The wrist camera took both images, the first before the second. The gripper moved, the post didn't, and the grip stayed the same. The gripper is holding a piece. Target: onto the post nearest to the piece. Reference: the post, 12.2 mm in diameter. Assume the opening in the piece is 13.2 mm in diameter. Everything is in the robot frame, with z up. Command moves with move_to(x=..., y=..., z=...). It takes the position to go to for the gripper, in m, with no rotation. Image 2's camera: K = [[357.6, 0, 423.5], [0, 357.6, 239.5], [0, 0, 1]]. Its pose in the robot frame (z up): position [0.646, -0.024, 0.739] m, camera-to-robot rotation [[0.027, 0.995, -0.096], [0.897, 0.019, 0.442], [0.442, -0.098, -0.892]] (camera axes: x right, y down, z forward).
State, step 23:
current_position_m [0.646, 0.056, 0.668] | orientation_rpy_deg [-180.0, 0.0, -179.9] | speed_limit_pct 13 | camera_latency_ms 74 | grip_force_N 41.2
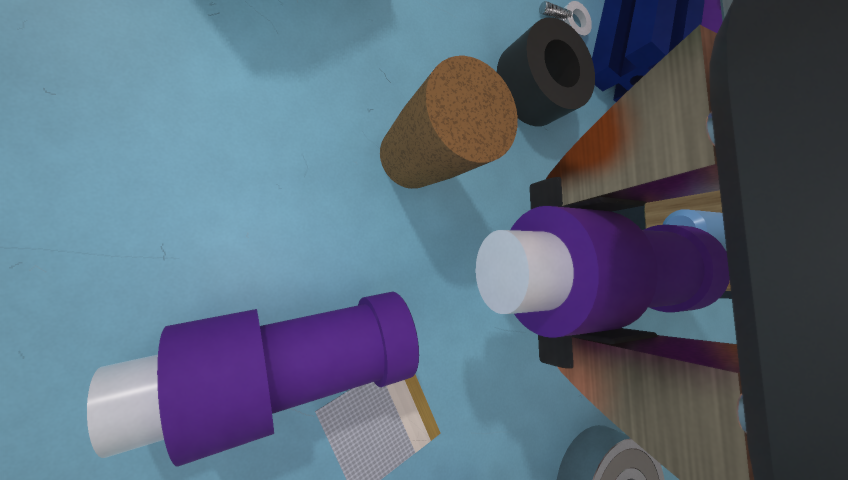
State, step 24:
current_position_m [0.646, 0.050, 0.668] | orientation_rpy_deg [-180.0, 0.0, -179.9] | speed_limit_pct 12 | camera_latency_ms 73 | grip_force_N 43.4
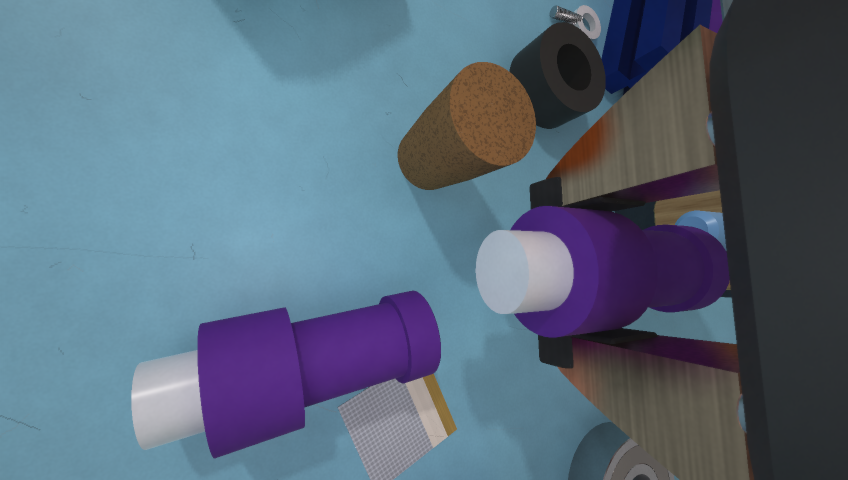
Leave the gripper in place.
move_to(x=0.646, y=0.050, z=0.668)

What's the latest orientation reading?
[-180.0, 0.0, -179.9]

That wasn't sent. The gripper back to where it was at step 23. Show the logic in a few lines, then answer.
Now at [0.646, 0.050, 0.668]
Move by [0.000, 0.006, 0.000]
x: 0.646 + 0.000 = 0.646
y: 0.050 + 0.006 = 0.056
z: 0.668 + 0.000 = 0.668
So: move_to(x=0.646, y=0.056, z=0.668)
